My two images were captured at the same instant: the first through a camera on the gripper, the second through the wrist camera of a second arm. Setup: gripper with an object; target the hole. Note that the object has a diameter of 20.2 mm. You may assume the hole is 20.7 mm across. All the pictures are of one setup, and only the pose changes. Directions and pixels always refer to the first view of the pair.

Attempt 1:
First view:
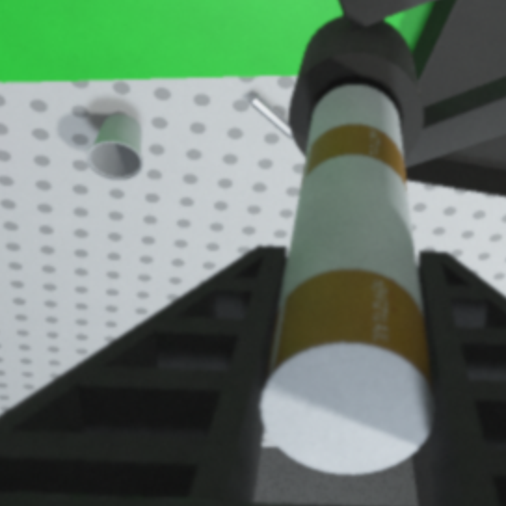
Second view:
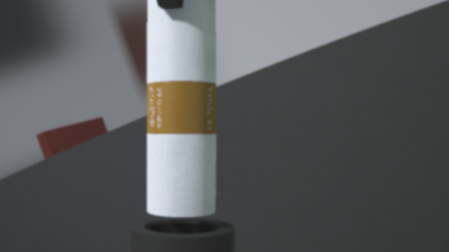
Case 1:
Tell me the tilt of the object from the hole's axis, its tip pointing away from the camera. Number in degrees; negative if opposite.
0
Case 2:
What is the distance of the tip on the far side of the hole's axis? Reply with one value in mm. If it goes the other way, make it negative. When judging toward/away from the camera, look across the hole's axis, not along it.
0.2
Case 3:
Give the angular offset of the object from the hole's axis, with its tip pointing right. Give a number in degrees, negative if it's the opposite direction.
0

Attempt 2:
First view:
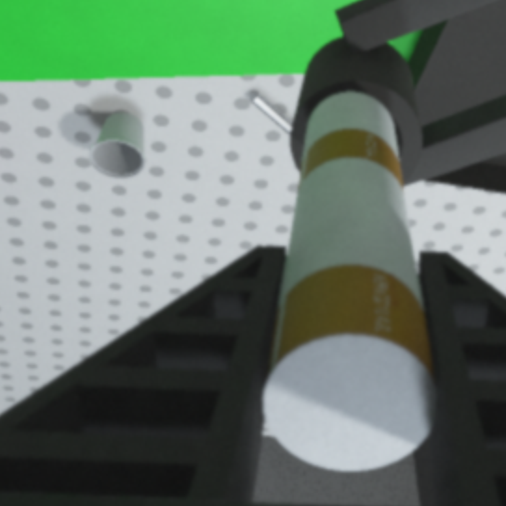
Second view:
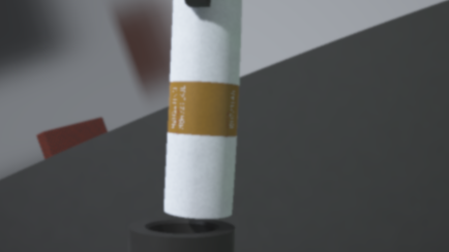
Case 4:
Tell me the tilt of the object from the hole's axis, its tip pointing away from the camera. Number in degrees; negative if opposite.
3
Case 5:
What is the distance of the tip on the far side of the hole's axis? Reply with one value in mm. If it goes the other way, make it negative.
-4.6
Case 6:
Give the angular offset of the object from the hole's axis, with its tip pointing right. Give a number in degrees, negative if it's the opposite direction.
-1

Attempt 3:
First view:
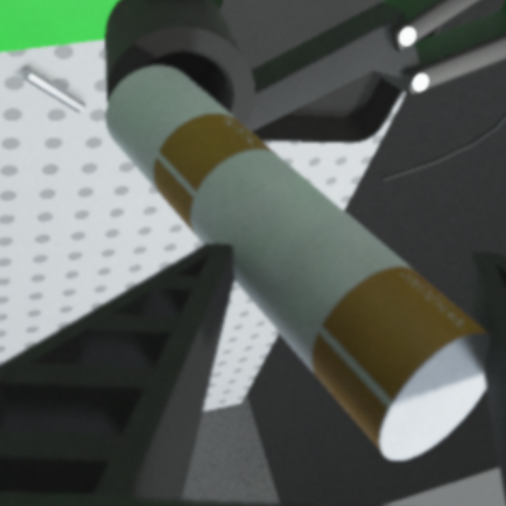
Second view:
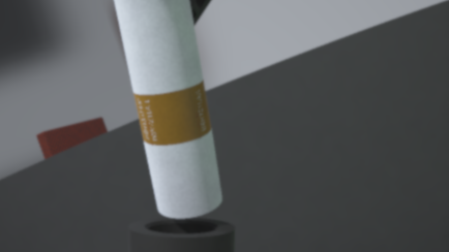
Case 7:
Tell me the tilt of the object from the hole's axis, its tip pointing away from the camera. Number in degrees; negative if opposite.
-6
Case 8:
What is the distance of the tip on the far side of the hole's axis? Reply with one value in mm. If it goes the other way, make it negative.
-1.0
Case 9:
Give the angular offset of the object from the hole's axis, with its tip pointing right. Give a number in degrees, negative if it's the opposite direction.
-19
